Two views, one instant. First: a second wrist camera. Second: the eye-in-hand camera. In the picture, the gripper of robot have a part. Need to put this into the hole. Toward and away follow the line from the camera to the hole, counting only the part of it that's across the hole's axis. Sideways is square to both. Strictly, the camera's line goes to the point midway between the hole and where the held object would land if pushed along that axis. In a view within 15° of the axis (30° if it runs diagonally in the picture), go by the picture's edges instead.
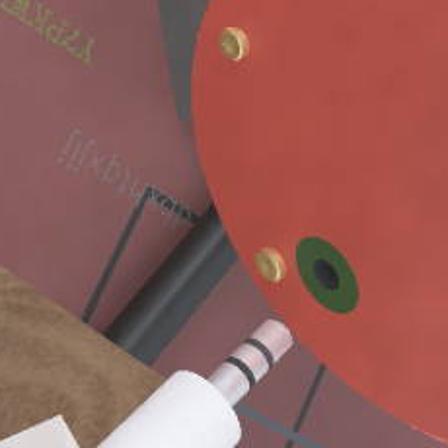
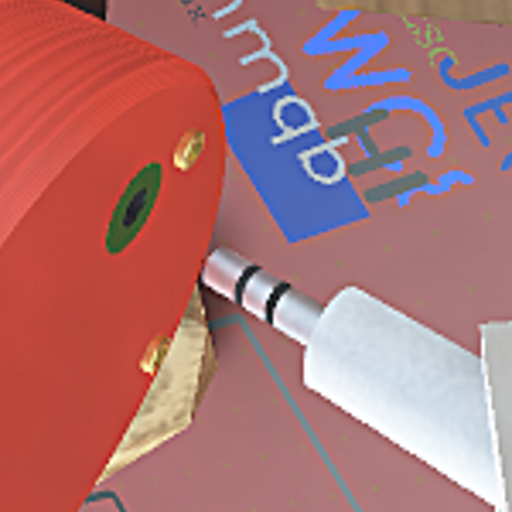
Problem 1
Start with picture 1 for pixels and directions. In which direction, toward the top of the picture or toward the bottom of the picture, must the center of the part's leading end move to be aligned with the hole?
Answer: up
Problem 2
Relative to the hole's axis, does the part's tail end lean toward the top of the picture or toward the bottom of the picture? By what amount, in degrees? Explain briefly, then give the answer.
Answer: Leading end at [280, 331]
20 mm back along its center line: [168, 444]
If it were straight, that would be at [134, 400]
The difference has a component of 53.8 px toward the bottom of the picture
At about 11.16 px/mm, that's 53.8 / 11.16 = 4.8 mm
Its tail end leans asin(4.8 / 20) = 14° that way, so its leading end points toward the top of the picture
So: 14 degrees down
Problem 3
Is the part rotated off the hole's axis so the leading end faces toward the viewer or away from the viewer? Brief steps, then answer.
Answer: If it were straight, the part would be seen about 56° from end-on
It's seen about 53° from end-on
Its tail end leans 56 - 53 = 3° toward the viewer, so its leading end points away from the viewer
So: away
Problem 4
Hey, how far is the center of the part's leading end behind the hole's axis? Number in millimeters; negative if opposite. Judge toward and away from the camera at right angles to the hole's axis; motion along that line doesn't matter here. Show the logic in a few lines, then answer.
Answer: Picture 1: leading end at [280, 331], hole at [326, 274]
Picture 2: leading end at [212, 262], hole at [134, 207]
Let g be the gap along the axis, d the offset away from picture 1's camera, and s the offset downward in picture 1
s ≈ 3.3 mm
In picture 1 it looks 7.4 mm out along the axis: 0.79 g + 0.61 d - 0.01 s = 7.4
In picture 2 it looks 1.1 mm across the axis (down is positive): -0.99 d - 0.13 s = 1.1
Solving: g = 10.6 mm, d = -1.5 mm
So: -1.5
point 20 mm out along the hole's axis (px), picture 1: [192, 335]
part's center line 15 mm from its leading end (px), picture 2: [343, 342]
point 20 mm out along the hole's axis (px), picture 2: [313, 302]
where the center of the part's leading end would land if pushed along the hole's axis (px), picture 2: [117, 212]
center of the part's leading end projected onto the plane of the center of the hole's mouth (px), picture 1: [350, 298]
